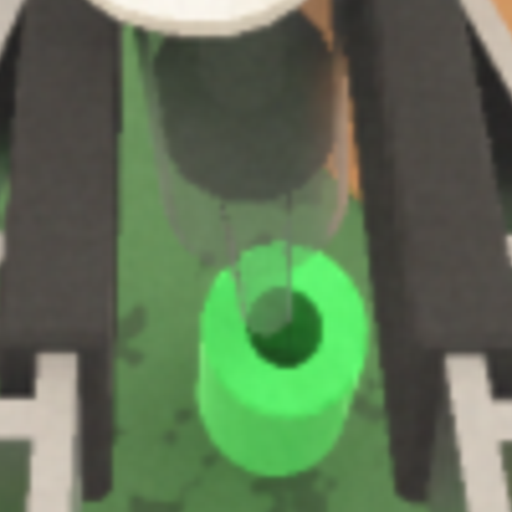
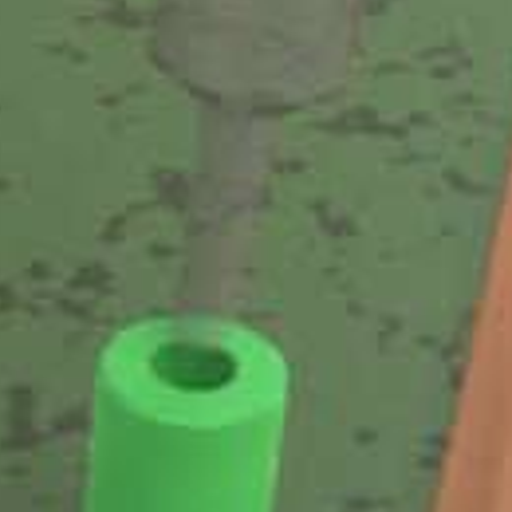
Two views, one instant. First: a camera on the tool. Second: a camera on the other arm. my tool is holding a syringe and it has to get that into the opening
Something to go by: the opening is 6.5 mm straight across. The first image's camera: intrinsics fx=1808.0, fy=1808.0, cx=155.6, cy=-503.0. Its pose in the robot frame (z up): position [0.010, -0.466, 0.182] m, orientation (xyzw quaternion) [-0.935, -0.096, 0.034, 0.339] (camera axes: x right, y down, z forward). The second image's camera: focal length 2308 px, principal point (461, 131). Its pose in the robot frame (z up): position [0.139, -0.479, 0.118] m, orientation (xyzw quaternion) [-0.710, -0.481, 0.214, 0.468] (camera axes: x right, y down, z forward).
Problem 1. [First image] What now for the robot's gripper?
Swing the syringe's tail end 6 degrees right and 7 degrees to the near side, pivoting on its leading end. Move the syringe 2 mm right and 1 mm to the near side. Then slide it straight in.
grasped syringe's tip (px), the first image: (266, 307)
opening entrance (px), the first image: (285, 327)
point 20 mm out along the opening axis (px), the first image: (299, 250)
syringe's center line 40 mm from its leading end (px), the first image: (242, 53)
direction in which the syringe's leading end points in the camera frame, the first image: [0.08, 0.74, 0.67]
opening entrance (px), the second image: (194, 365)
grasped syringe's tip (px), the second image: (198, 337)
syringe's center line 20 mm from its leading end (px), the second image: (244, 85)
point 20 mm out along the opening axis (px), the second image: (221, 127)
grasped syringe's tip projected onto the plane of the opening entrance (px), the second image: (197, 350)
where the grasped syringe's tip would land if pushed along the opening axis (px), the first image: (265, 311)

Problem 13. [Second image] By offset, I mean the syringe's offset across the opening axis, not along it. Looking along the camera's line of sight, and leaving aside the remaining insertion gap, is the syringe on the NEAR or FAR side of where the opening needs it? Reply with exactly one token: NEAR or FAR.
FAR

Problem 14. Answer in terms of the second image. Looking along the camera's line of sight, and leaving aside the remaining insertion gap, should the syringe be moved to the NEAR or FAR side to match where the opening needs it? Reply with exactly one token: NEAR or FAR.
NEAR
